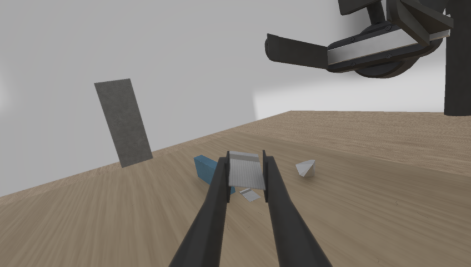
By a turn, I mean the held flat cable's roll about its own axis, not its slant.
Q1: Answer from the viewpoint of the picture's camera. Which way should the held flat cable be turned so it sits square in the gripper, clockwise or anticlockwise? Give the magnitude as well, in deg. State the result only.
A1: 10.9° anticlockwise
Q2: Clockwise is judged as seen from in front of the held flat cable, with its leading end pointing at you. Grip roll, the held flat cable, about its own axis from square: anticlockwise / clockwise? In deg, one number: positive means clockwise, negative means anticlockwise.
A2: -10.9
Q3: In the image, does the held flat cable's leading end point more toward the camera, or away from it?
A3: away
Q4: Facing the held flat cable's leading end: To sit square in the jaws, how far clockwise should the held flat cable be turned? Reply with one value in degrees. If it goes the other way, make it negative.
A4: +10.9
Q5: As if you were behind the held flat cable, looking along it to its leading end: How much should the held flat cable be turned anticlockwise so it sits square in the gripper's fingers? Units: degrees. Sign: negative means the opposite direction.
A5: +10.9
